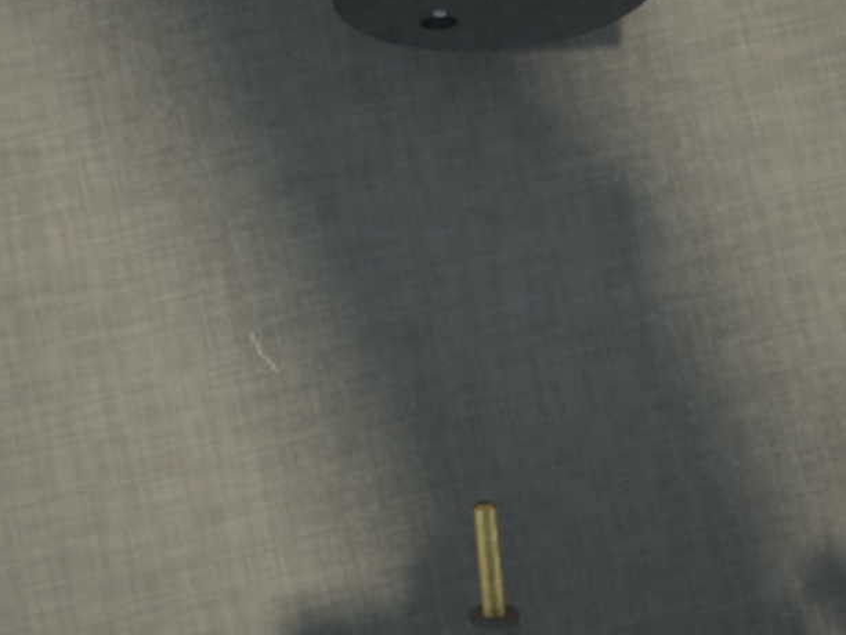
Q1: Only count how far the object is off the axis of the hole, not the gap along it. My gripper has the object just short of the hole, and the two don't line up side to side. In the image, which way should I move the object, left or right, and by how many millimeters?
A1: Left, 4.9 mm
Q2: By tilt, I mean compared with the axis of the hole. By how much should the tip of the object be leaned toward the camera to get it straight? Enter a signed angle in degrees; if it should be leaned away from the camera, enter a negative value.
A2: 5°
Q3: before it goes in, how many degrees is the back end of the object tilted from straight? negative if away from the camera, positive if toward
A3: +5°
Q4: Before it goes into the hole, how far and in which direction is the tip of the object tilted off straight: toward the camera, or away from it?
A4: 5° away from the camera
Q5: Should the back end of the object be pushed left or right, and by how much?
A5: Left, 3°
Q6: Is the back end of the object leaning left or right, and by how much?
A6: Right, 3°
